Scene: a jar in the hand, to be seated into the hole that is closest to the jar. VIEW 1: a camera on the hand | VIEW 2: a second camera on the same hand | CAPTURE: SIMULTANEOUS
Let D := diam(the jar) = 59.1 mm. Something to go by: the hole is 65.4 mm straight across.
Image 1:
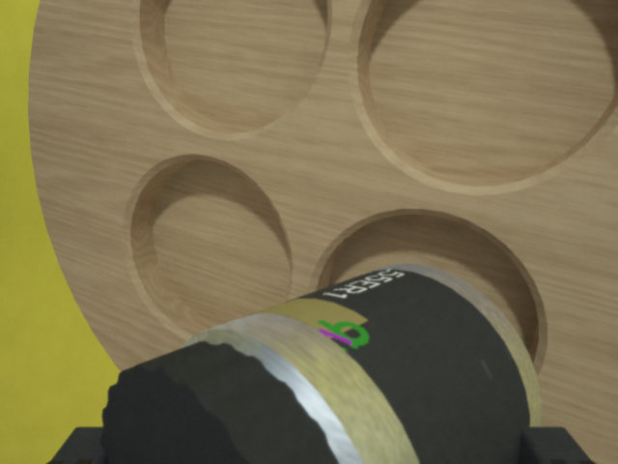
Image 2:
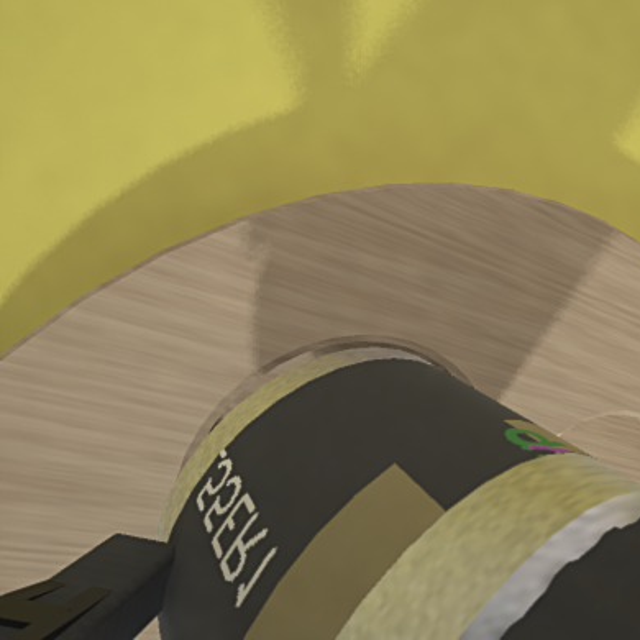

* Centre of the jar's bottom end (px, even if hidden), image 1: [424, 372]
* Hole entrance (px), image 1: [415, 325]
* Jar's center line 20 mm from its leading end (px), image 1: [381, 403]
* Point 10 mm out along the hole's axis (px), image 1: [408, 340]
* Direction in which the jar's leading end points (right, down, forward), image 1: [0.68, -0.15, 0.72]
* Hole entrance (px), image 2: [353, 484]
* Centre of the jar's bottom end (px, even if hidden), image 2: [338, 490]
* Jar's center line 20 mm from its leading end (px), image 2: [386, 550]
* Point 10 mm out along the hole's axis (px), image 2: [357, 507]
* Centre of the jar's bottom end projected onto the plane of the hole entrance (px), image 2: [334, 457]
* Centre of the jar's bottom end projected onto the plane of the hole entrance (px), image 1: [433, 347]
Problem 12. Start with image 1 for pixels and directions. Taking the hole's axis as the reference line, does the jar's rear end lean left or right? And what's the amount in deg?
19.9° left
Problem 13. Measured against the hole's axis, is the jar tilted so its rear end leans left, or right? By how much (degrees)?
19.9° left
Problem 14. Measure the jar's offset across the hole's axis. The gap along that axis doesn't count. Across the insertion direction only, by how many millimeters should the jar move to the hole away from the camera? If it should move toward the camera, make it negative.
-4.2 mm
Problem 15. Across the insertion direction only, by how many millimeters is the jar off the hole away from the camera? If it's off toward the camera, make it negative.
+4.2 mm
